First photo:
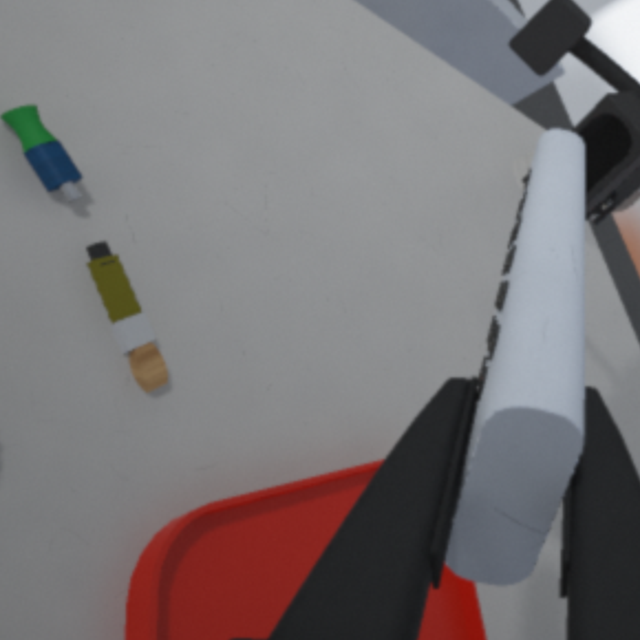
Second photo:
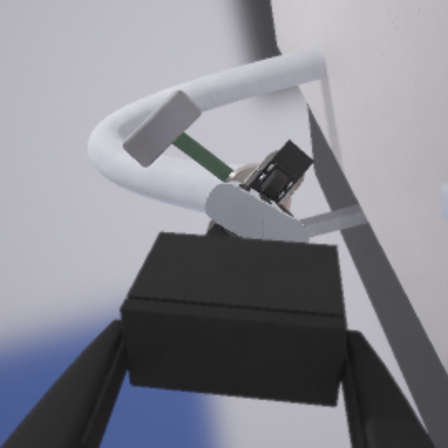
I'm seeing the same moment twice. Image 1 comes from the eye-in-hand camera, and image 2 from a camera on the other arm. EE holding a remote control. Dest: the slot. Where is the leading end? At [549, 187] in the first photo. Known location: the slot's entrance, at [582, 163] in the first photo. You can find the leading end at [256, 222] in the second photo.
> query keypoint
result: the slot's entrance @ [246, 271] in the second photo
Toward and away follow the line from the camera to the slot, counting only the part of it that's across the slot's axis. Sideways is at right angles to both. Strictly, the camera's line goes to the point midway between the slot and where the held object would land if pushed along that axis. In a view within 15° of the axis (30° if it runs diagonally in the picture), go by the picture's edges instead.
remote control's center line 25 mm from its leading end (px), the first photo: [543, 232]
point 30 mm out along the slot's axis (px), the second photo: [256, 213]
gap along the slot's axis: 30.2 mm
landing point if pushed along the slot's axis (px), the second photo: [246, 281]
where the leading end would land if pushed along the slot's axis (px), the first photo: [588, 171]

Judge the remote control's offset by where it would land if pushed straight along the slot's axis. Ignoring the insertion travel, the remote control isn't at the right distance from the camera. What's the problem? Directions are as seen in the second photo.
It's too far from the camera.

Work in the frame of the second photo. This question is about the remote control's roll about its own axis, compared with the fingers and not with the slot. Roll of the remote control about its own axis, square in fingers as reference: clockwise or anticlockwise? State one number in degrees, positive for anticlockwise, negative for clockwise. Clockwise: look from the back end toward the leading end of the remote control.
-12

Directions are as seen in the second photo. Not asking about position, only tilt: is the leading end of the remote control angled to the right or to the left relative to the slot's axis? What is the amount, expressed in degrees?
1° right

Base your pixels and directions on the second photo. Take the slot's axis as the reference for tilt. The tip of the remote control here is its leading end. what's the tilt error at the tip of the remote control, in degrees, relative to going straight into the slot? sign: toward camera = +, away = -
+29°

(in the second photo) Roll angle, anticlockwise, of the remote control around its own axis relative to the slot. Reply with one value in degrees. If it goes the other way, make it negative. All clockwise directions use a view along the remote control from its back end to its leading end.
26

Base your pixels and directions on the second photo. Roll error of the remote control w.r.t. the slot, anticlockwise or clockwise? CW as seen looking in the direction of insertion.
anticlockwise

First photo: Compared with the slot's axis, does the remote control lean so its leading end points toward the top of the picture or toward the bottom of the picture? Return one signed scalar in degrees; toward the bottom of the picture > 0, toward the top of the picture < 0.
-25

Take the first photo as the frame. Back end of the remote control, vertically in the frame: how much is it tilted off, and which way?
25°, down
